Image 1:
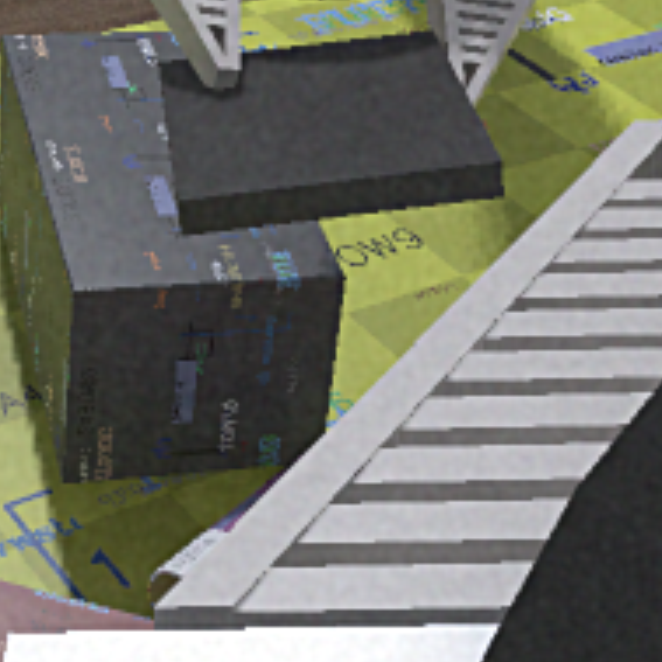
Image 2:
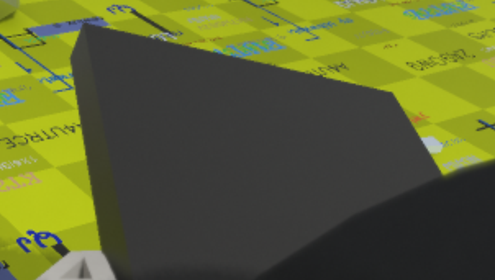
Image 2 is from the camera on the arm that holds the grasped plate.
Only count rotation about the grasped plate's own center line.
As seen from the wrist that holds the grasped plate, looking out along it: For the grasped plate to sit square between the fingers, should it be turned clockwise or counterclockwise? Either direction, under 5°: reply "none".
counterclockwise
